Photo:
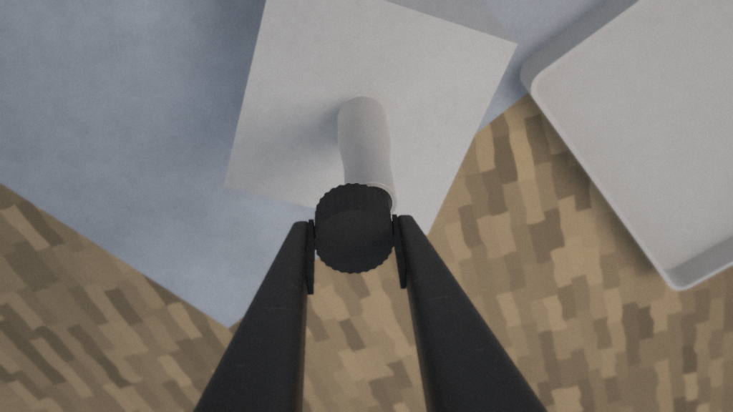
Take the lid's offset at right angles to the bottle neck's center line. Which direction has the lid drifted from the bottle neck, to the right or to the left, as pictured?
It has drifted to the left.

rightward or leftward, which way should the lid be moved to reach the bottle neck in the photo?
rightward

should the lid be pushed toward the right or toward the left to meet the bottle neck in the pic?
toward the right
